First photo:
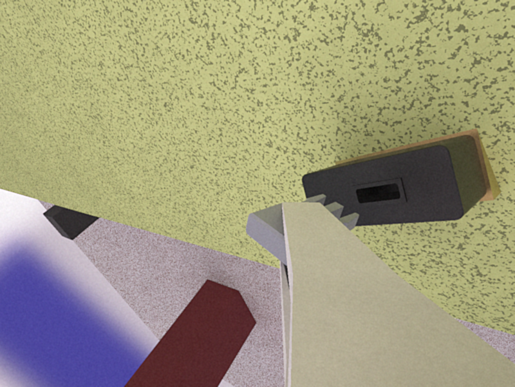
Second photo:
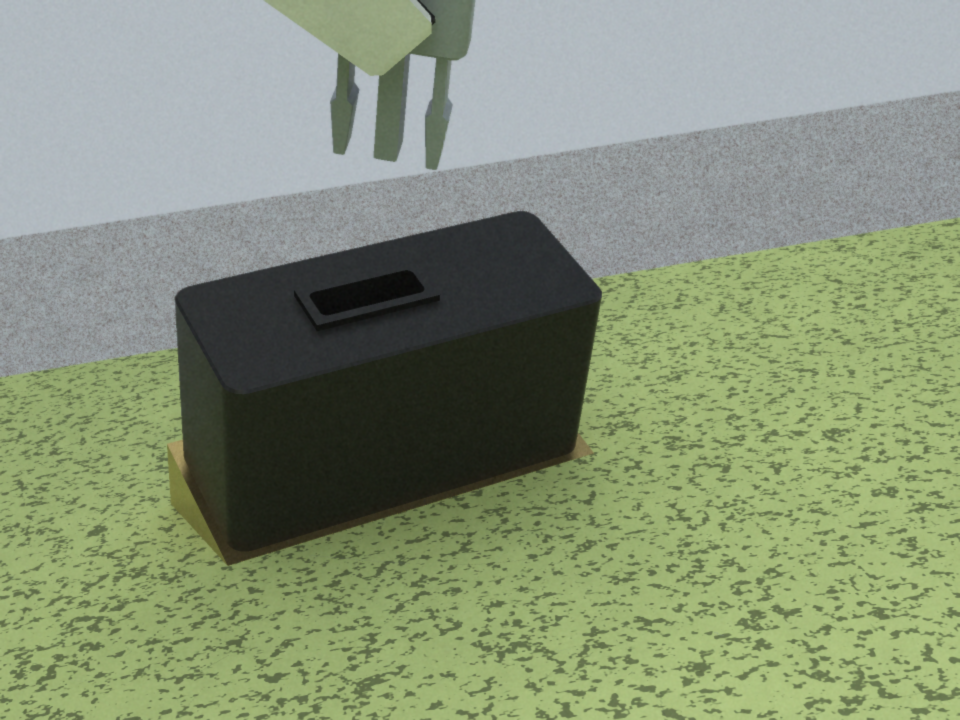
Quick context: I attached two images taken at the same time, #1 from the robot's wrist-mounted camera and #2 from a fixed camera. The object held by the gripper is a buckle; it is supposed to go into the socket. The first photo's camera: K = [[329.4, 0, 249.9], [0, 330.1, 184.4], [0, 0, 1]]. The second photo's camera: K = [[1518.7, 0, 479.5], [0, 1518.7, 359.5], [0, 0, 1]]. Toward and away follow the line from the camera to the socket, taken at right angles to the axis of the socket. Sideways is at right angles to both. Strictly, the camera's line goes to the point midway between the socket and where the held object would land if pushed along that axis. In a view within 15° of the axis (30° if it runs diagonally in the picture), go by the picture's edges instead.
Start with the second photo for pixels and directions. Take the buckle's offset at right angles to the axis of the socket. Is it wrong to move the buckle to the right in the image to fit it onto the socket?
Yes

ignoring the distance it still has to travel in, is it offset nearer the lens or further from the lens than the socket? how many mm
further from the lens, 1 mm

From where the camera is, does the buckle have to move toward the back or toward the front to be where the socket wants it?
front

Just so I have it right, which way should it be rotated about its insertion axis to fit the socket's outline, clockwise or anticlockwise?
Anticlockwise

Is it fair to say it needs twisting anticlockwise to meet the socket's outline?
Yes

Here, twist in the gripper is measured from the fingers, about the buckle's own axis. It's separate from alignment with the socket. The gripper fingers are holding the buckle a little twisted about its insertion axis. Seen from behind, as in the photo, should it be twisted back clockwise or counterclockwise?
Counterclockwise

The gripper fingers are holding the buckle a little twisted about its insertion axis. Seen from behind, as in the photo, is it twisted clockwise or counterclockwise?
Clockwise
